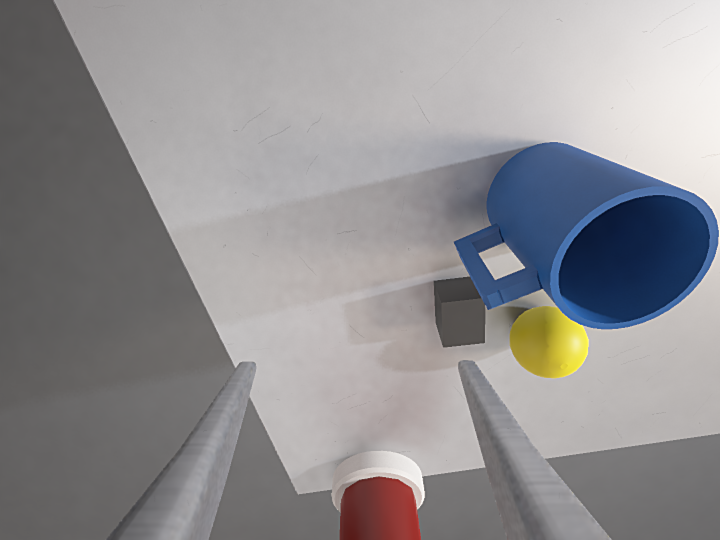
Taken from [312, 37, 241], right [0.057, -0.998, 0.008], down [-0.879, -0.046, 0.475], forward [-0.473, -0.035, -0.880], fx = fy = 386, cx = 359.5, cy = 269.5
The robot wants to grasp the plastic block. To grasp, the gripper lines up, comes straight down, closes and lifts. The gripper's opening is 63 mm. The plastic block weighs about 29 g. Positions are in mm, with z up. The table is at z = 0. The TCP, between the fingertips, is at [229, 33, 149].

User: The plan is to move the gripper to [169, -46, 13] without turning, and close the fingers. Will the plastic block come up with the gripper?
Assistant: Yes.

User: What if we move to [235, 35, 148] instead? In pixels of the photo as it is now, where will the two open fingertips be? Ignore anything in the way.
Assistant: [248, 348] and [452, 347]

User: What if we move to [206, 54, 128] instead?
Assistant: [218, 369] and [381, 369]
